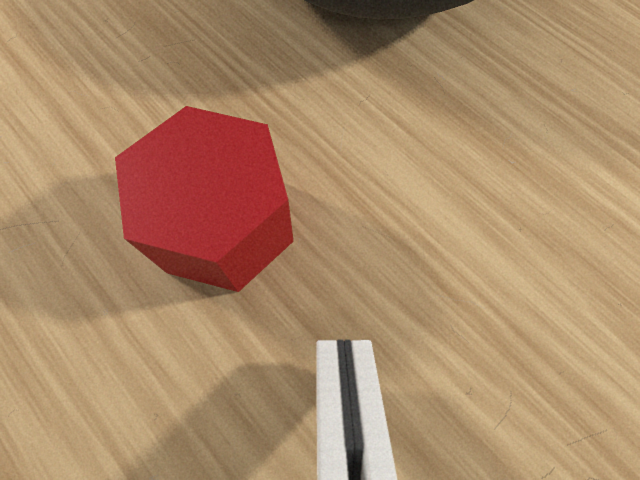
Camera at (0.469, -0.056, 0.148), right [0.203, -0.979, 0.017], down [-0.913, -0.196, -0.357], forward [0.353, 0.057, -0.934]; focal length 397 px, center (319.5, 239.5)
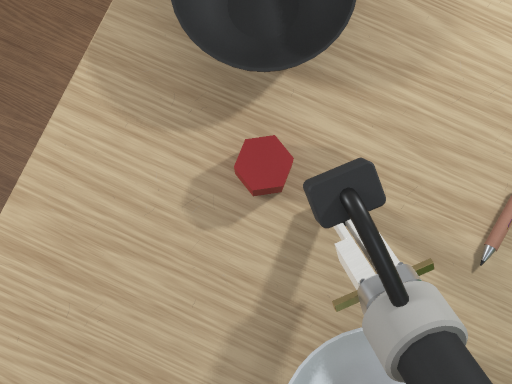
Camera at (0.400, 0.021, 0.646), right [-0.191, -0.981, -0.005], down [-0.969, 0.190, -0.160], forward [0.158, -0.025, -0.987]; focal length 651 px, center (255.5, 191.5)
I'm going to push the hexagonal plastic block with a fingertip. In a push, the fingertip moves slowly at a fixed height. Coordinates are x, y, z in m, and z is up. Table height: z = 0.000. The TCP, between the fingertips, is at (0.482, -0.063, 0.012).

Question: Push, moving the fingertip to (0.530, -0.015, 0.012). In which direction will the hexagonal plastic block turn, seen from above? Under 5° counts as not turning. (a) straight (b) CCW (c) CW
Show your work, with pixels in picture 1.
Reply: The push goes from (343, 356) to (240, 201).
In picture 1, it goes mostly up.
The center of mass is at (213, 203). Projected to the push's height, it's at (217, 211).
The push's line passes right of the center of mass.
Pushing up, right of the center of mass, turns it counterclockwise.
Answer: b
